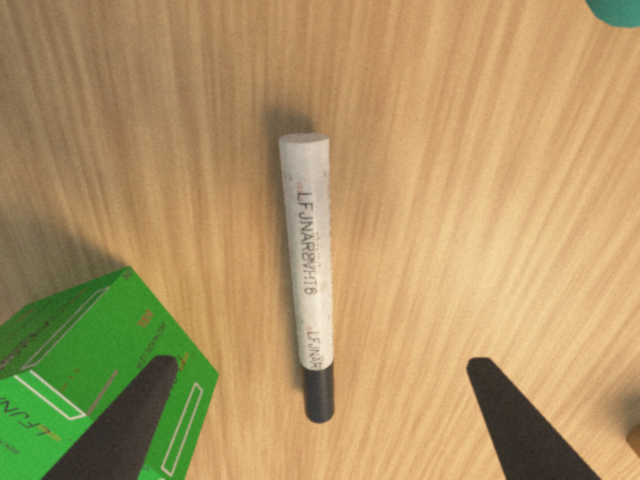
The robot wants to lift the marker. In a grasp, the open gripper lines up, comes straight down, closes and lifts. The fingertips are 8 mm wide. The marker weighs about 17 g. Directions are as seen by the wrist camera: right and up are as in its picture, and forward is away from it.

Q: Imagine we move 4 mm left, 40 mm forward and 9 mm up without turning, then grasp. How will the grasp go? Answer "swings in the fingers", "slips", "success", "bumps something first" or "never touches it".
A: success

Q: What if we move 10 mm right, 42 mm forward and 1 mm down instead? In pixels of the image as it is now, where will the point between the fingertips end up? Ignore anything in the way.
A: [344, 330]
